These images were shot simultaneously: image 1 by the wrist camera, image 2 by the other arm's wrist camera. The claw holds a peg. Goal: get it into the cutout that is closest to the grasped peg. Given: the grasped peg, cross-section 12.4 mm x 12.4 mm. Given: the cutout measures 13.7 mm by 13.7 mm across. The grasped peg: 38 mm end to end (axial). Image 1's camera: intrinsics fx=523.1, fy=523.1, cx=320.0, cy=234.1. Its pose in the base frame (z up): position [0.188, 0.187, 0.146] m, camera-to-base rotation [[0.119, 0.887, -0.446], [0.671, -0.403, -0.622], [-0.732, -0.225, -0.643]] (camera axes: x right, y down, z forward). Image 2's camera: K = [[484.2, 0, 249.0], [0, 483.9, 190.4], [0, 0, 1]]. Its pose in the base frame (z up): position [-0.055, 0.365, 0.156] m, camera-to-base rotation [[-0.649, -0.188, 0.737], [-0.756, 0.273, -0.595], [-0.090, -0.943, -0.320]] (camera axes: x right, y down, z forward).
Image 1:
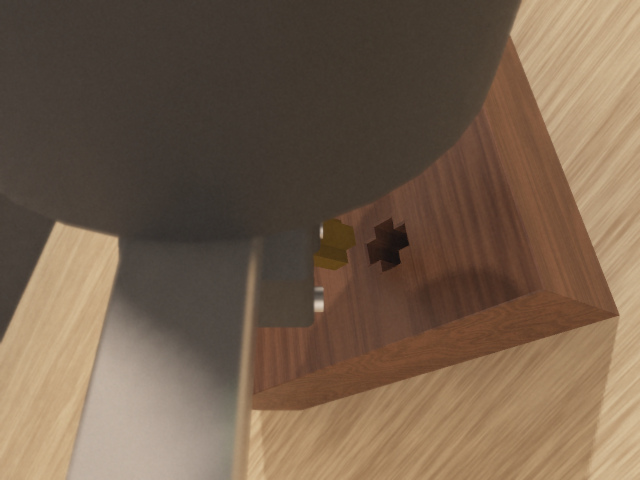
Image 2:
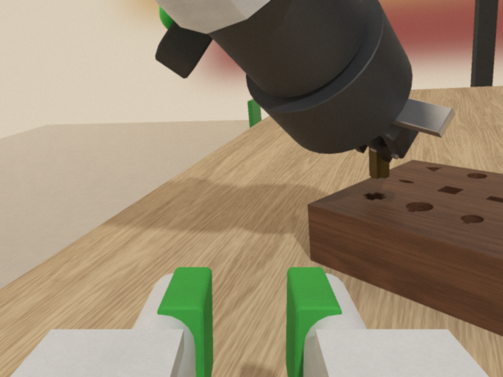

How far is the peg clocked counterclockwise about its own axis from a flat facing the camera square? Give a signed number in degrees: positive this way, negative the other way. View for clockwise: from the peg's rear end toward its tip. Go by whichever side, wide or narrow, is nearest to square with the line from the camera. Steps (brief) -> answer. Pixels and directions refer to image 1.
Across its tip, its midline runs from (334, 224) to (341, 267)
Square to the camera, that would run from (343, 222) to (331, 268)
So it's rolled about 34° counterclockwise
Answer: 34

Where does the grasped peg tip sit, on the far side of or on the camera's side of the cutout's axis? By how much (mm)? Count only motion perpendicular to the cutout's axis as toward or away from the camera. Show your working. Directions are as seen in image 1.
Image 1: tip at (337, 245), cutout at (385, 244)
Image 2: tip at (379, 176), cutout at (374, 196)
Let g be the gap along the axis, d the offset away from image 1's camera, and s the offset downward in image 1
s ≈ 4.1 mm
In image 1 it looks 11.7 mm out along the axis: 0.68 g + 0.73 d - 0.02 s = 11.7
In image 2 it looks 3.1 mm across the axis (right is positive): 0.95 d - 0.31 s = 3.1
Solving: g = 12.4 mm, d = 4.6 mm
Answer: 4.6 mm to the far side

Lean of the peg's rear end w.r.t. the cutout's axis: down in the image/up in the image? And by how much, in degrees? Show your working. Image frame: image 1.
Tip at (337, 245)
10 mm back along its center line: (309, 237)
If it were straight, that would be at (309, 236)
The difference has a component of 1.0 px down in the image
At about 4.01 px/mm, that's 1.0 / 4.01 = 0.2 mm
Its rear end leans asin(0.2 / 10) = 1° that way, so its tip points up in the image
Answer: 1° down
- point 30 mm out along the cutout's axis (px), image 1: (301, 216)
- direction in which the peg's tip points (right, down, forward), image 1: [0.74, 0.20, 0.65]
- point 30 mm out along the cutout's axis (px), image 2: (374, 152)
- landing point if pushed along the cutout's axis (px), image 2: (379, 193)
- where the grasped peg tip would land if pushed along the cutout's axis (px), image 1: (369, 254)
